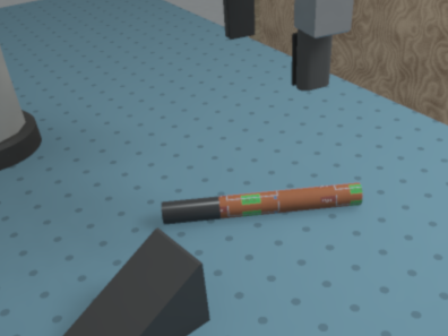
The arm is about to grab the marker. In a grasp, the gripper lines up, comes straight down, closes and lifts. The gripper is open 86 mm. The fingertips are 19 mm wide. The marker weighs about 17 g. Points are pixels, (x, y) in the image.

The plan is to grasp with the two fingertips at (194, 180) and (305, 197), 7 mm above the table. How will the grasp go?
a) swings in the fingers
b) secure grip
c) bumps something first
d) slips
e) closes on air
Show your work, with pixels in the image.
Way in: a finger hits the marker at (306, 190).
Answer: c
